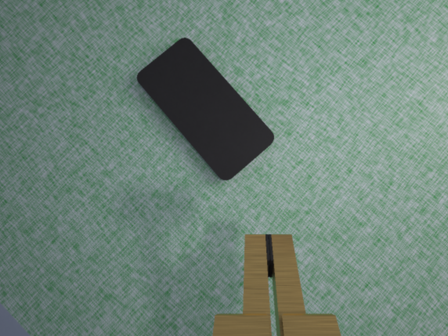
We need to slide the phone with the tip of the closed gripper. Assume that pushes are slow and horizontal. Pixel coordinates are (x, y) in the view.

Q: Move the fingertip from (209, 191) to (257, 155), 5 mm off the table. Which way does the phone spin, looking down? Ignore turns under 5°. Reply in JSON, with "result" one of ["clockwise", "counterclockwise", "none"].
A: {"result": "counterclockwise"}
